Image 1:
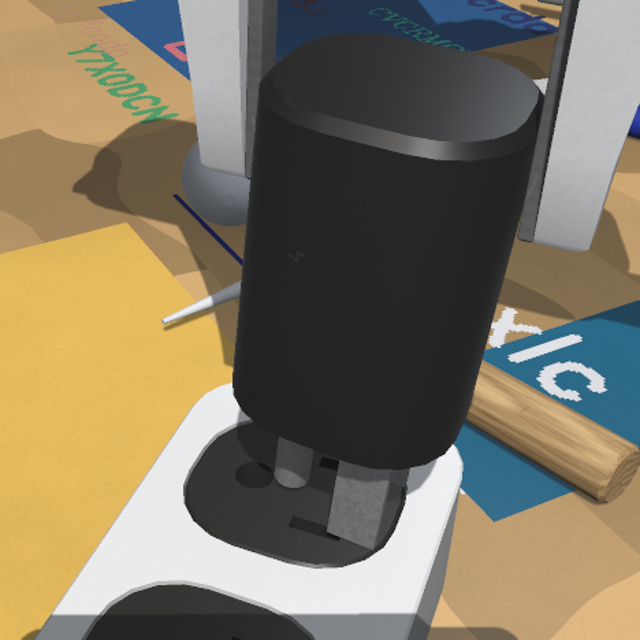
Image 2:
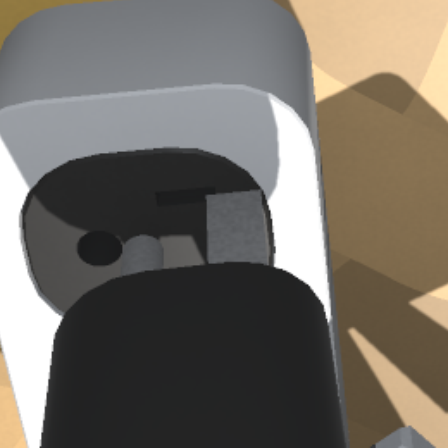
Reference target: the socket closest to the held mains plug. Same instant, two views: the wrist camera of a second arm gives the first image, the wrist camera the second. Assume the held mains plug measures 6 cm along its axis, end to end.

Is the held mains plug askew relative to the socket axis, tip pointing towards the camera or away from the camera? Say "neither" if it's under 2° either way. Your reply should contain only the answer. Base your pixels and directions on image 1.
neither
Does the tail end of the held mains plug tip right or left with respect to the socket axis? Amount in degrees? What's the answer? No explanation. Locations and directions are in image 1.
4° right
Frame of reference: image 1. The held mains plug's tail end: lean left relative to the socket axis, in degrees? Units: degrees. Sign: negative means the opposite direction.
-4
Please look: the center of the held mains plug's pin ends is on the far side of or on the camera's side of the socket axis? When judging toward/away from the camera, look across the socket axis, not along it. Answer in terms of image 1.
Camera's side
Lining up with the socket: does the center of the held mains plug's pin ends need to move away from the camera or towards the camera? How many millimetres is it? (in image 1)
1 mm away
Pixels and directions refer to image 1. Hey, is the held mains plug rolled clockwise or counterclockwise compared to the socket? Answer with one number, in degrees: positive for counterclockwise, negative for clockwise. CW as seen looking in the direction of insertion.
-3
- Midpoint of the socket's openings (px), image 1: (294, 486)
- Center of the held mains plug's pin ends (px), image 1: (331, 493)
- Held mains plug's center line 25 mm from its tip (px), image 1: (357, 348)
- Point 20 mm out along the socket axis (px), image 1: (300, 371)
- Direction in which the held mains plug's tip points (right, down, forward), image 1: [-0.02, 0.80, 0.60]
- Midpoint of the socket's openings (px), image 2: (149, 243)
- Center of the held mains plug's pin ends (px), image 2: (193, 243)
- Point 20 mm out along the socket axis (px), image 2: (130, 370)
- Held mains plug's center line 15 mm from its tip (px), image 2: (194, 334)
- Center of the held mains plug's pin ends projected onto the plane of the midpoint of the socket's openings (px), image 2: (193, 239)
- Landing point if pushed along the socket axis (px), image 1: (331, 497)
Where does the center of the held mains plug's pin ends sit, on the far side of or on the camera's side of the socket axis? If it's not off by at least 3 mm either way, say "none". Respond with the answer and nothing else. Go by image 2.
none
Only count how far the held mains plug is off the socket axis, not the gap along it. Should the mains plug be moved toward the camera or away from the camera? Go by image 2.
away from the camera
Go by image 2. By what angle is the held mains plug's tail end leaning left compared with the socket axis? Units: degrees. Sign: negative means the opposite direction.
-4
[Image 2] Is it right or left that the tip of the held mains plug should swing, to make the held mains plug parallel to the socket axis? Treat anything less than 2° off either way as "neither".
Right
